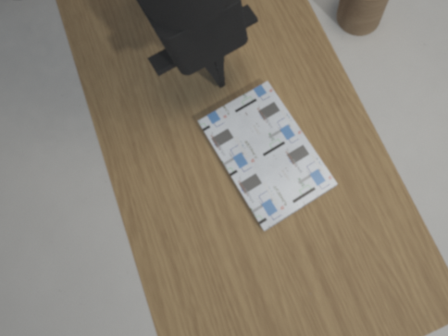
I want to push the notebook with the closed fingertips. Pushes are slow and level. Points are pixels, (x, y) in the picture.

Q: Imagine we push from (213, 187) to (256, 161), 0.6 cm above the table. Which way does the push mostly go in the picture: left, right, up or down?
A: right

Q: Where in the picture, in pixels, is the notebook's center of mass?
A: (266, 153)

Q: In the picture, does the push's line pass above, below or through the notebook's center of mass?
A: Through it

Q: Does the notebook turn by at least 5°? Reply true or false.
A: false
